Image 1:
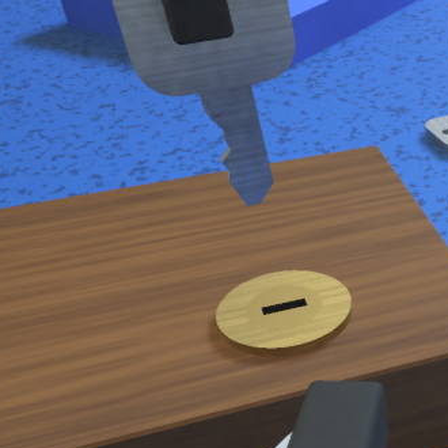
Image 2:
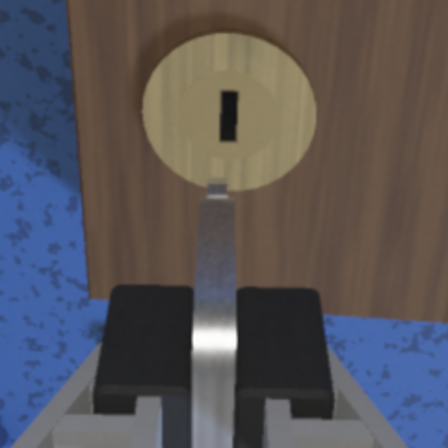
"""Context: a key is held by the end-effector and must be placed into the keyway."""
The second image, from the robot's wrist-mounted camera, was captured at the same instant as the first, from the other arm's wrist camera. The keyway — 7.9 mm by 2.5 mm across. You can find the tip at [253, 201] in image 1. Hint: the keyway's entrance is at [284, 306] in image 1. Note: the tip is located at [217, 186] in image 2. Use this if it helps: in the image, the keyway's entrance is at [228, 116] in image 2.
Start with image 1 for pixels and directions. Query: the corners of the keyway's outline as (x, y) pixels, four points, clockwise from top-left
[261, 307], [304, 298], [307, 305], [263, 315]
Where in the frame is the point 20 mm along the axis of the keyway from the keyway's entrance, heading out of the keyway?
[265, 208]
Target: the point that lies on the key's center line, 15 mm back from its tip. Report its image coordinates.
[230, 111]
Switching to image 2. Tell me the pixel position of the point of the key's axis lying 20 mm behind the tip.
[215, 283]
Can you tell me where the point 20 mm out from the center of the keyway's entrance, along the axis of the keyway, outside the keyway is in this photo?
[217, 191]
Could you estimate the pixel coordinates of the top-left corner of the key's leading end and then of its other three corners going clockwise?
[208, 177], [226, 177], [226, 194], [207, 194]
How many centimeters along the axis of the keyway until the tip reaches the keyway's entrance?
2.14 cm
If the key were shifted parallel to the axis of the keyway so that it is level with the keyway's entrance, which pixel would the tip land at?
[229, 105]
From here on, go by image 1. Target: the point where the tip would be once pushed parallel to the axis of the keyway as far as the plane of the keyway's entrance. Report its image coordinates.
[275, 308]
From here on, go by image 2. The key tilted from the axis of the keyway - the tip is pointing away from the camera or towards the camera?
Away
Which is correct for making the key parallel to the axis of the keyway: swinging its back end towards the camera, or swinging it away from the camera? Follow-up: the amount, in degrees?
3° away
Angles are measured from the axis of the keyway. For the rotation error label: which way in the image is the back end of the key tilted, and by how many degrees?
Right, 4°
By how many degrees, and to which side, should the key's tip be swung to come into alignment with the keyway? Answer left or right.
4 degrees, right
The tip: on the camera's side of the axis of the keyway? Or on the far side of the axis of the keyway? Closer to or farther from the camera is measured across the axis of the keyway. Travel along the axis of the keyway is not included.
Camera's side
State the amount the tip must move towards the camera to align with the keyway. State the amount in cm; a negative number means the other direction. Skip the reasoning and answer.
-0.17
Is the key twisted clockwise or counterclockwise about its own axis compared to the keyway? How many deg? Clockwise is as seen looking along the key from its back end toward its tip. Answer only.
0°
